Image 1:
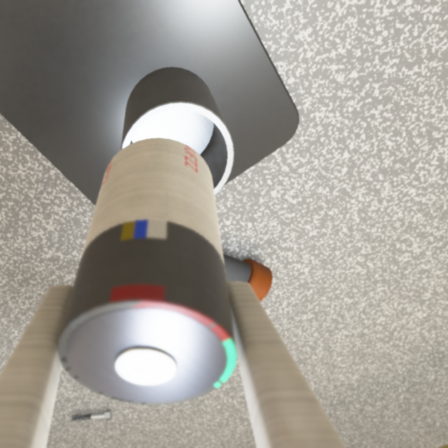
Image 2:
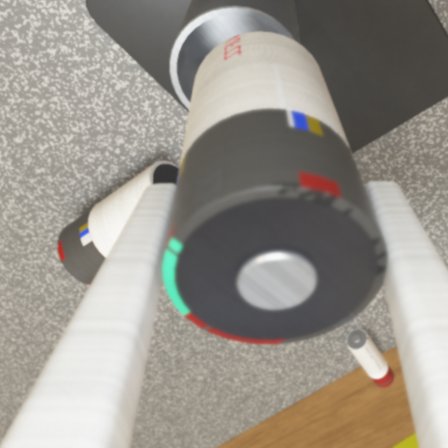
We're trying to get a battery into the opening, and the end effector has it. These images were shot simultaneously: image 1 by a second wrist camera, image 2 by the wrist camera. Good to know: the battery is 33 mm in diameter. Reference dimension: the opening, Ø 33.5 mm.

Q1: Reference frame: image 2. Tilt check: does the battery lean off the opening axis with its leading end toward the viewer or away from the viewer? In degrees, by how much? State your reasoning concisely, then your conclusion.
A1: Leading end at (259, 95)
50 mm back along its center line: (271, 227)
If it were straight, that would be at (253, 238)
The difference has a component of 11.1 px toward the viewer
At about 4.28 px/mm, that's 11.1 / 4.28 = 2.6 mm
Its rear end leans asin(2.6 / 50) = 3° that way, so its leading end points away from the viewer
So: Away, 3°

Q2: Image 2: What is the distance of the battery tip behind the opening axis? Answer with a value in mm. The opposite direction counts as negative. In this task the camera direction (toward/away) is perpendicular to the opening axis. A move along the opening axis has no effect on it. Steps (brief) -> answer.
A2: Image 2: leading end at (259, 95), opening at (236, 74)
Image 1: leading end at (157, 190), opening at (176, 162)
Let g be the gap along the axis, d the offset away from image 2's camera, and s the offset to the right in image 2
s ≈ 6.5 mm
In image 2 it looks 4.5 mm out along the axis: 0.44 g + 0.9 d - 0.05 s = 4.5
In image 1 it looks 6.9 mm out along the axis: 0.41 g - 0.87 d - 0.26 s = 6.9
Solving: g = 15.9 mm, d = -2.4 mm
So: -2.4

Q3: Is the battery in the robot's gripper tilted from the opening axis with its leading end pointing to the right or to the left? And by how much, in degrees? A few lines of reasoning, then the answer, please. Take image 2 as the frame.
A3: Leading end at (259, 95)
50 mm back along its center line: (271, 227)
If it were straight, that would be at (253, 238)
The difference has a component of 16.5 px to the right
At about 5.99 px/mm, that's 16.5 / 5.99 = 2.8 mm
Its rear end leans asin(2.8 / 50) = 3° that way, so its leading end points to the left
So: Left, 3°
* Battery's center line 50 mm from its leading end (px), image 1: (149, 316)
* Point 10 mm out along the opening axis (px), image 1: (178, 176)
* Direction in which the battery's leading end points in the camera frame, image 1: [0.06, -0.69, 0.72]
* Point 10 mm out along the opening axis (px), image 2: (234, 90)
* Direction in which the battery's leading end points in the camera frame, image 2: [-0.06, -0.58, 0.81]
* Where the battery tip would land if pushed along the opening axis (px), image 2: (260, 68)
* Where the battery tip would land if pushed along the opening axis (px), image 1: (156, 167)
